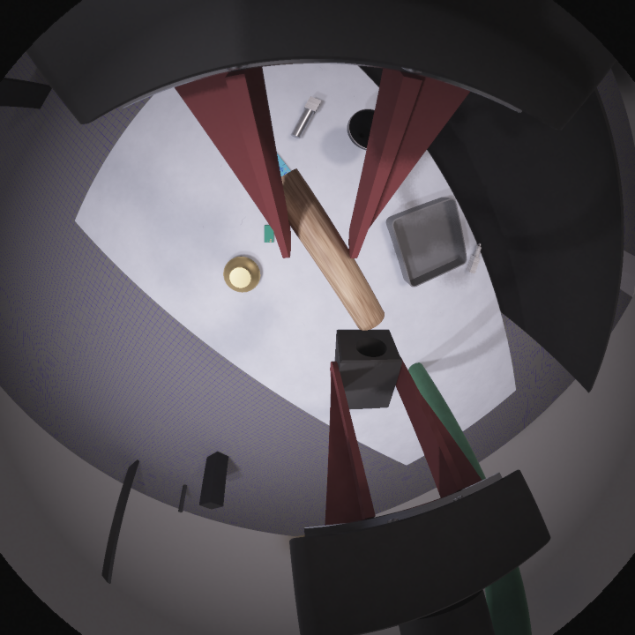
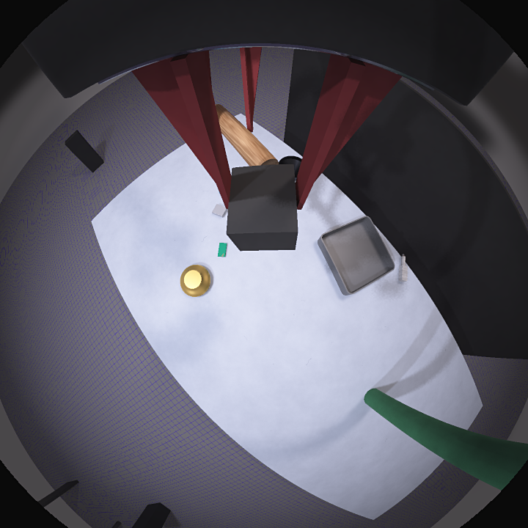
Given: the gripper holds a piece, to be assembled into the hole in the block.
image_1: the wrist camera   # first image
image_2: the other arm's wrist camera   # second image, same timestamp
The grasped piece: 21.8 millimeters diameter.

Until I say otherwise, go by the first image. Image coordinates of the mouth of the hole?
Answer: (371, 346)
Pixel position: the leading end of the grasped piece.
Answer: (370, 319)
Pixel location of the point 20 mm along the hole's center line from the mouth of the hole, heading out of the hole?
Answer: (374, 323)
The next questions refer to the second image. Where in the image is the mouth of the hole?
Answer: (267, 176)
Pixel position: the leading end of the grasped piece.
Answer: (267, 168)
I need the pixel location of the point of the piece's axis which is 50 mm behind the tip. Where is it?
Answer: (239, 137)
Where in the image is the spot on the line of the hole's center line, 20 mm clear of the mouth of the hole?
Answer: (267, 157)
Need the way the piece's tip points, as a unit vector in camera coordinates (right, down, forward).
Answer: [0.52, 0.83, -0.21]
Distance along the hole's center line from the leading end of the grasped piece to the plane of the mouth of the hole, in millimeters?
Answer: 16.5 mm
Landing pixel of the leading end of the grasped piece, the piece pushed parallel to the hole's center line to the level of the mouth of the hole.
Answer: (267, 184)
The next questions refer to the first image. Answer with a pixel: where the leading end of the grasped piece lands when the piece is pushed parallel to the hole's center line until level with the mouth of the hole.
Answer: (368, 338)
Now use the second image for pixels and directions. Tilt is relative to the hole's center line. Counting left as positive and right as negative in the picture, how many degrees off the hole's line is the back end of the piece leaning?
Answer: 32°
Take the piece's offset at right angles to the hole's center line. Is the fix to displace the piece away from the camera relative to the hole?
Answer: No
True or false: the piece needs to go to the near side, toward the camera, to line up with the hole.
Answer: True
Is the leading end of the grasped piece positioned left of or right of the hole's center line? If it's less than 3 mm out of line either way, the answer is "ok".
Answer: ok
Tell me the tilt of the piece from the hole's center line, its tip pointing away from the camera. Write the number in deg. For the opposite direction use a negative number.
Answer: -2
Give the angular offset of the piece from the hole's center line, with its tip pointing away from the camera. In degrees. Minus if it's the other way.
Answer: -2
